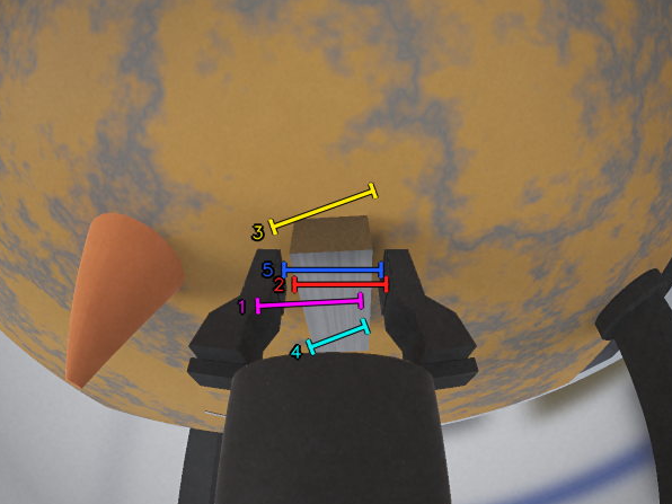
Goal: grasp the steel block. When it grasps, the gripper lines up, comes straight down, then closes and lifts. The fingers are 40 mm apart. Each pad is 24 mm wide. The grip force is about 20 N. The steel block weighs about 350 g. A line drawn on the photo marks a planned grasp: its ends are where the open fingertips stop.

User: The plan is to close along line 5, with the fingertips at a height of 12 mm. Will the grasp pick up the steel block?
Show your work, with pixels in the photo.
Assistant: Open fingertips: [283, 269] and [381, 270]
Way in: clear.
The fingers overlap it by 8 mm from their tips.
Width at the pads: 30 mm
Once gripped, the pads press on it head-on.
Weight: about 350 g
Center of mass: [337, 296], 21 mm horizontally from the middle of where it's gripped
The pads can hold that.
Answer: Yes
